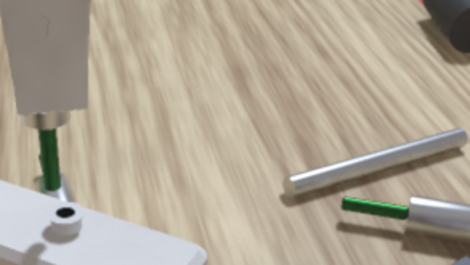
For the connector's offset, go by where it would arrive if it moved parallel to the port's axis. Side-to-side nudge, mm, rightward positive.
2.4 mm
